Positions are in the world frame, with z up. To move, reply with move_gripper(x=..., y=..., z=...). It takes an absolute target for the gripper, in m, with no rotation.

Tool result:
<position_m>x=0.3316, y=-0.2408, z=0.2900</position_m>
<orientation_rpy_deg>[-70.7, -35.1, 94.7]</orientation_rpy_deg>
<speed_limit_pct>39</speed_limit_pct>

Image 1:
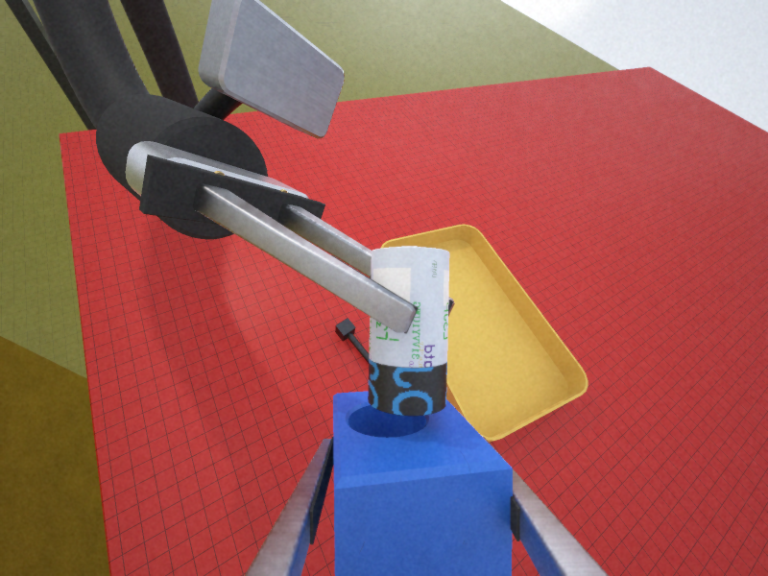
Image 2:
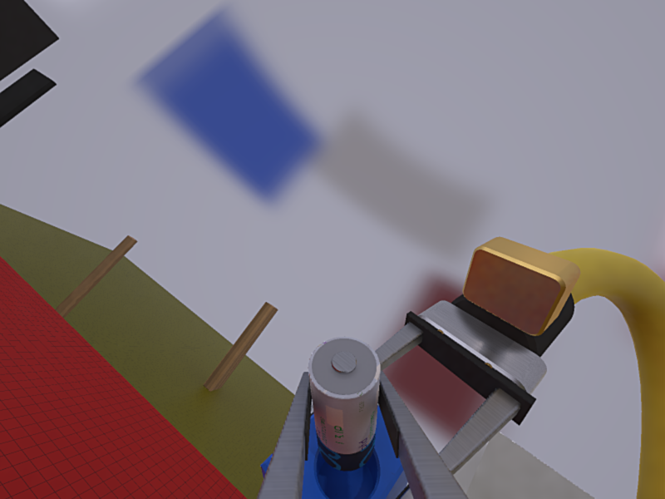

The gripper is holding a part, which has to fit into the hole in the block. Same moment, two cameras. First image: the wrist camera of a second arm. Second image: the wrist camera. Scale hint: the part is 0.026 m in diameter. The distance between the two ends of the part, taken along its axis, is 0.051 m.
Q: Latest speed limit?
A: 39%
